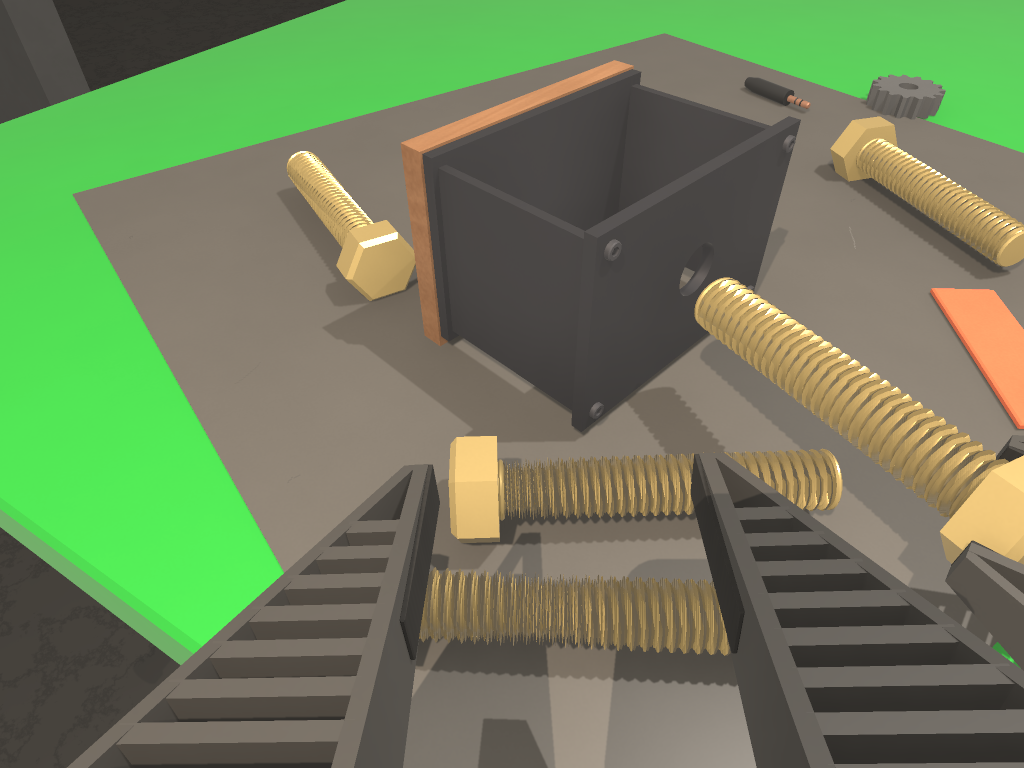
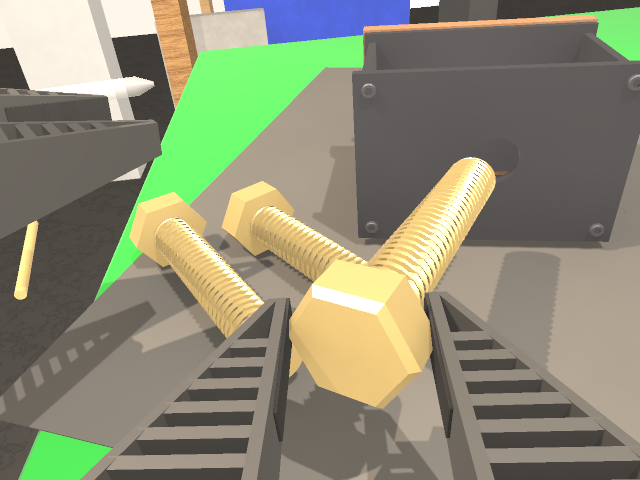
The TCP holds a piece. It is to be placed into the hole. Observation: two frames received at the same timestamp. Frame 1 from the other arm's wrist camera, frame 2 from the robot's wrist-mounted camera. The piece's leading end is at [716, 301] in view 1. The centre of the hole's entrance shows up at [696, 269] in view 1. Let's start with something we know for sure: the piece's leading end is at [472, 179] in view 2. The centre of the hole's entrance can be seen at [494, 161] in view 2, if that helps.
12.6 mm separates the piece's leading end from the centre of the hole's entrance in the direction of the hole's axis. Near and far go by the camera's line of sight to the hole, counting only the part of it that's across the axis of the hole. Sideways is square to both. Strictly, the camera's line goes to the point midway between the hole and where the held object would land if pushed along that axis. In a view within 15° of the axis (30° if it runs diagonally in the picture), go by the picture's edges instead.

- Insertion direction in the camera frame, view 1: [-0.70, -0.48, 0.53]
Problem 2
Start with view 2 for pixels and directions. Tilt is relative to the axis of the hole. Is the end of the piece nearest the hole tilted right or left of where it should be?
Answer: right
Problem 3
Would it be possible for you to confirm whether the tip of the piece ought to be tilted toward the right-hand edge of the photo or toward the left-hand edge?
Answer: It ought to be tilted toward the left-hand edge.
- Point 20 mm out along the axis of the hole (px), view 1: [756, 297]
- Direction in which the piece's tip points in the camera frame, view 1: [-0.41, -0.54, 0.73]
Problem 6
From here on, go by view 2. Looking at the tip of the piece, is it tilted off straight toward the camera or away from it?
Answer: Away
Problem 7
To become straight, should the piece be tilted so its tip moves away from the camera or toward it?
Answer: It should be tilted so its tip moves toward the camera.
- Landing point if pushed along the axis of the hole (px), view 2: [468, 162]
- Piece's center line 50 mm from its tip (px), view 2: [424, 244]
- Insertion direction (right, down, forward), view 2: [0.14, -0.55, 0.82]
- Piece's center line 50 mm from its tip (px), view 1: [853, 401]
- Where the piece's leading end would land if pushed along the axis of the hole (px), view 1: [678, 283]
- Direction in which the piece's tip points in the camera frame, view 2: [0.48, -0.43, 0.77]
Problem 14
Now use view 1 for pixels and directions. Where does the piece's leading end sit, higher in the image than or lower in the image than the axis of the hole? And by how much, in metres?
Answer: Lower, 0.006 m
